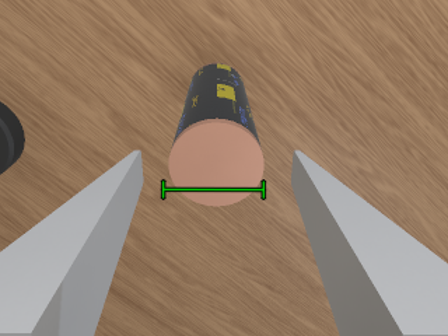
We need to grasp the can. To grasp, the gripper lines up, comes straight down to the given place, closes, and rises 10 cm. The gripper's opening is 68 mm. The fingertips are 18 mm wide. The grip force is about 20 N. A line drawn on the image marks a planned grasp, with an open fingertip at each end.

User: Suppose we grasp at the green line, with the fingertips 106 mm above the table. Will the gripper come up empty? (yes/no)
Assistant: yes
